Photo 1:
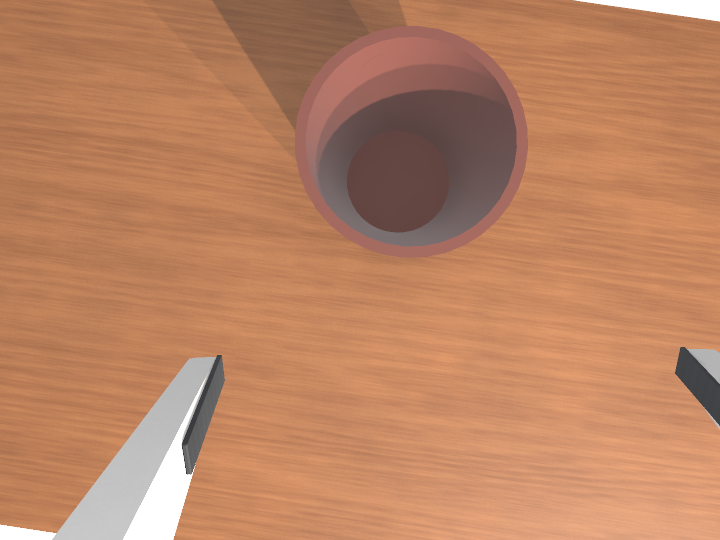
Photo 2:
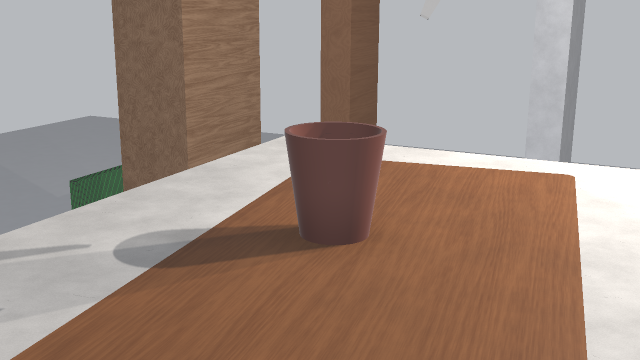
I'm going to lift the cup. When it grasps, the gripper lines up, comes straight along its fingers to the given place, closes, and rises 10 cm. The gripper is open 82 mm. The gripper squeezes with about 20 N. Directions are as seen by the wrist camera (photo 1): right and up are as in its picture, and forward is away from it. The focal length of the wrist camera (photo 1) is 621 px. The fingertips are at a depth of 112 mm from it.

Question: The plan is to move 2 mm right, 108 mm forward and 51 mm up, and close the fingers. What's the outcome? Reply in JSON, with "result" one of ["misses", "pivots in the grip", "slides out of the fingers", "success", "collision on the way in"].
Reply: {"result": "success"}

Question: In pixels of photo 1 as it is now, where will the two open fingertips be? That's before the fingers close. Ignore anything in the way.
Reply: (296, 176) and (527, 172)

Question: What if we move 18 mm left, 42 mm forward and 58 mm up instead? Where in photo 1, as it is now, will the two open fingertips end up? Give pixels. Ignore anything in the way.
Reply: (186, 107) and (517, 101)

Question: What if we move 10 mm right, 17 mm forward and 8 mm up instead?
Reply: (287, 315) and (681, 309)

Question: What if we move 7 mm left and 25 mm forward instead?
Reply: (218, 349) and (590, 343)

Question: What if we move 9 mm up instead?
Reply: (223, 315) and (677, 307)

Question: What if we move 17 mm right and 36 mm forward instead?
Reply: (328, 344) and (672, 338)

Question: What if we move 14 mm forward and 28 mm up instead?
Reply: (238, 220) and (642, 213)
